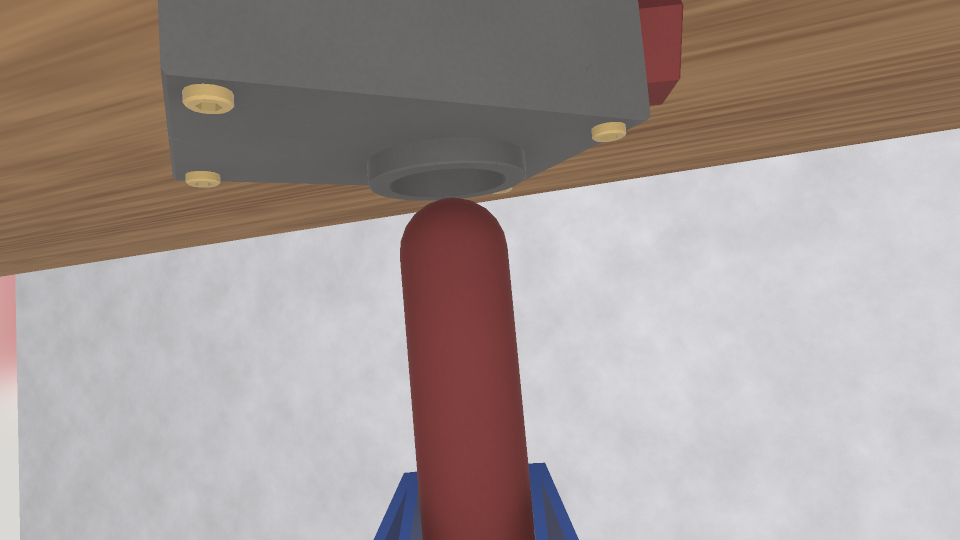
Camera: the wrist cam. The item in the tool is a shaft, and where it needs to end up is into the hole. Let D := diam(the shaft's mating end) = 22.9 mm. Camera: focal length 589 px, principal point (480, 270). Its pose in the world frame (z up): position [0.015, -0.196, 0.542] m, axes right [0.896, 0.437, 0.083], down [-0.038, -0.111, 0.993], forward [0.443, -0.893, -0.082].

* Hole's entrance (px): (448, 184)
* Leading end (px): (449, 200)
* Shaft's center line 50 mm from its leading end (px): (470, 437)
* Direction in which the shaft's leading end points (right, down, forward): [-0.09, -0.99, 0.08]
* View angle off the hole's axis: 77°
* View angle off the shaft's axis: 78°
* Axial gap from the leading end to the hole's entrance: 2.9 mm
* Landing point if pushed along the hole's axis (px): (448, 186)
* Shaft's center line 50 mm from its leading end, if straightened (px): (468, 437)

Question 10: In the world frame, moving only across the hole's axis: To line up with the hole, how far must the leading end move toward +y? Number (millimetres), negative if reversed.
2.1

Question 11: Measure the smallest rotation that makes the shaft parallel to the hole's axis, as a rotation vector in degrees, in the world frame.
[0, 0, 0]

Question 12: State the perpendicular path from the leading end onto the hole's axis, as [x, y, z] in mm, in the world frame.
[-0.9, 2.1, 0.0]

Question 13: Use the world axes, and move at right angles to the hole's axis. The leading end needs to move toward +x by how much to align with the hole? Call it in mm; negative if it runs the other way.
-0.9

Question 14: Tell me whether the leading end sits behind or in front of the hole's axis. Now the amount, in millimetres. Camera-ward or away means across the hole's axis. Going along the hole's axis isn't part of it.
Behind, 2.3 mm

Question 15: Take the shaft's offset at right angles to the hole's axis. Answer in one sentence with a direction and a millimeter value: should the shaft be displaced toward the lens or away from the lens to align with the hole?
It should be displaced 2.3 mm toward the lens.

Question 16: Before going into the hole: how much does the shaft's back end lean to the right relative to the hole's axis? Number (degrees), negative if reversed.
0

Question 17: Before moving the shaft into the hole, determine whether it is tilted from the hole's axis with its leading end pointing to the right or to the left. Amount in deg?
0°

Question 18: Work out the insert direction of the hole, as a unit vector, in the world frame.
[0.00, 0.00, -1.00]
